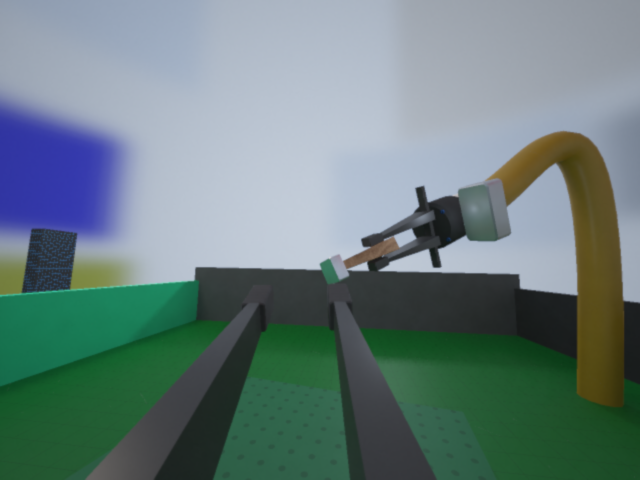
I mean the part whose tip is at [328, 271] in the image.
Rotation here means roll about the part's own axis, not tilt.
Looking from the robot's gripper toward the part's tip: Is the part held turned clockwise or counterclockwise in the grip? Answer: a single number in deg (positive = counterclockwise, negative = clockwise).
-17
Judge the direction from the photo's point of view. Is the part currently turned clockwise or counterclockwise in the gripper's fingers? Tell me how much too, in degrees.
17 degrees counterclockwise
